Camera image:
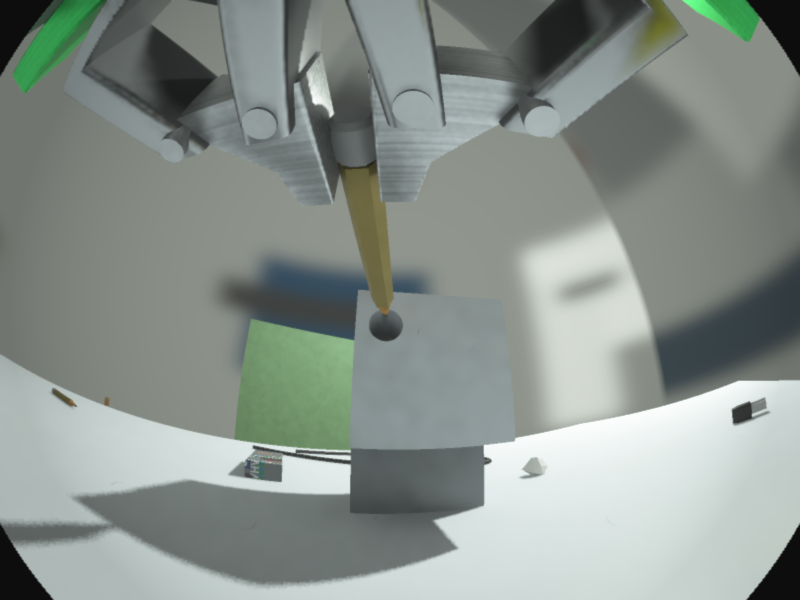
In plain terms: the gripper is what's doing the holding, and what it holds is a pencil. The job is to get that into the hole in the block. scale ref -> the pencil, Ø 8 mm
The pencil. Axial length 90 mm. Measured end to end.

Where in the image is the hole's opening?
(385, 324)
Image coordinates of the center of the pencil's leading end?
(385, 315)
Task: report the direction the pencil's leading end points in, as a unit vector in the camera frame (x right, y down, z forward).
[0.02, 0.39, 0.92]
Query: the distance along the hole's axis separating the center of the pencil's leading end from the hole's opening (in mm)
0
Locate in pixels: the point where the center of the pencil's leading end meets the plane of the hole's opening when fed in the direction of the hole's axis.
(385, 316)
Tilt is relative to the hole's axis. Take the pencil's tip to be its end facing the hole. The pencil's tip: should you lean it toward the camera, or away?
toward
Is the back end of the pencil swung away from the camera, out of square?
No
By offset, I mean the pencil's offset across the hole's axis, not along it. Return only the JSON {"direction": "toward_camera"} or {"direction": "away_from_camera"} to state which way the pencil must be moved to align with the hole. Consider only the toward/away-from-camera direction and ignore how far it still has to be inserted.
{"direction": "toward_camera"}
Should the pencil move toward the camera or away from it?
toward
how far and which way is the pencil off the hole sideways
1 mm left
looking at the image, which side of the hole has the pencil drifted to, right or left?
left
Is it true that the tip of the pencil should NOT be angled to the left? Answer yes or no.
no
